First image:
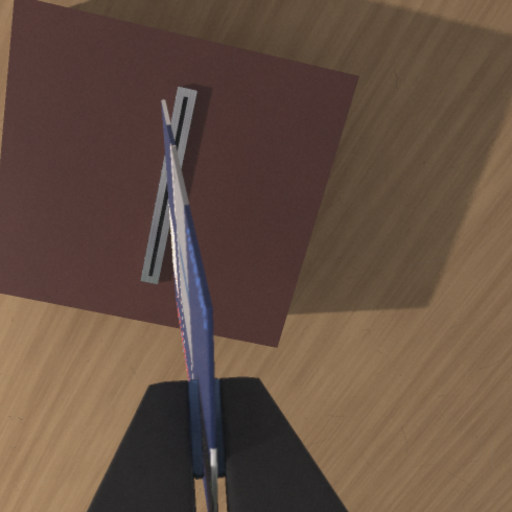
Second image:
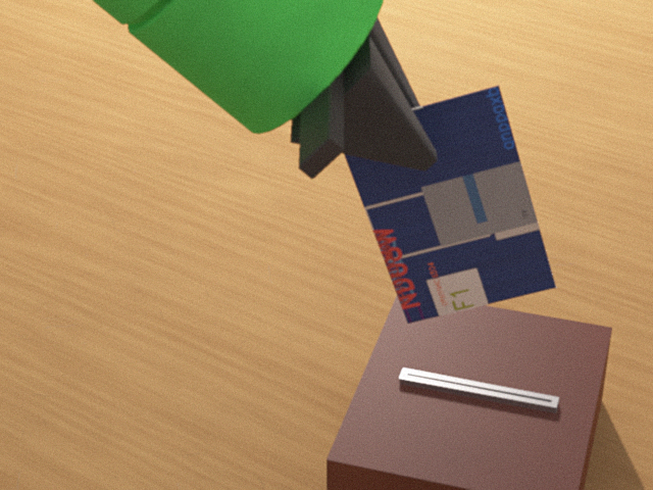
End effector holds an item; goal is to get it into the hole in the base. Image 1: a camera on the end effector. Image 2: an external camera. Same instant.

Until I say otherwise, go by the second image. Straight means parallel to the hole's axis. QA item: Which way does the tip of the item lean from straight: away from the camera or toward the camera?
The tip leans 5° away from the camera.

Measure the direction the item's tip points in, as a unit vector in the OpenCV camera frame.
[0.31, 0.75, 0.58]

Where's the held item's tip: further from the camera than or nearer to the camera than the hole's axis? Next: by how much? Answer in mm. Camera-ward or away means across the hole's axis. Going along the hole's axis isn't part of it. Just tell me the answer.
0.9 mm nearer

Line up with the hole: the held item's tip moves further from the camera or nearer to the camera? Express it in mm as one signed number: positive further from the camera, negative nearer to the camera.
0.9

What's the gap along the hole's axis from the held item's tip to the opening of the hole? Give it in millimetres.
38.9 mm

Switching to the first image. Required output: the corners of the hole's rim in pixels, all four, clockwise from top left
[183, 99], [187, 100], [153, 273], [148, 273]

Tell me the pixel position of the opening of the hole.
[167, 191]

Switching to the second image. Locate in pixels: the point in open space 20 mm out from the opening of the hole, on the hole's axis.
[481, 345]

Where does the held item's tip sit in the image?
[481, 305]

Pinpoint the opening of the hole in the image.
[478, 387]

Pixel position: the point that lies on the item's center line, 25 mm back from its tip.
[463, 252]

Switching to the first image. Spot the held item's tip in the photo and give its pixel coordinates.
[171, 212]

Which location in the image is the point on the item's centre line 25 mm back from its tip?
[179, 260]

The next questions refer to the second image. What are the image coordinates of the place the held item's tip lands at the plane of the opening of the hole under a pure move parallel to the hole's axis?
[475, 388]

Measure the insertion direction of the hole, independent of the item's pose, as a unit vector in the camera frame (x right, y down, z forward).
[0.01, 0.82, 0.58]

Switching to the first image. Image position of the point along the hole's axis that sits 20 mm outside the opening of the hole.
[167, 199]

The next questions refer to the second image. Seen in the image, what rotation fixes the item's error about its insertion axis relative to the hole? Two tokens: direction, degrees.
clockwise 17

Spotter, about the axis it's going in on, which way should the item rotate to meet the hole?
Clockwise

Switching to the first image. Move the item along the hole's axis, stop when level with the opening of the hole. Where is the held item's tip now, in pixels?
[169, 195]

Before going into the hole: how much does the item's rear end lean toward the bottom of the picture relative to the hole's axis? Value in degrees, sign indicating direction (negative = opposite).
17

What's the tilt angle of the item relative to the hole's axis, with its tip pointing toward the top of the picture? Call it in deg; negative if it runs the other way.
17

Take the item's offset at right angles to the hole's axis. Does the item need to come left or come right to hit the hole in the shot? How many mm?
Left, 0.8 mm

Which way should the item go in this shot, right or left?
It should go left.
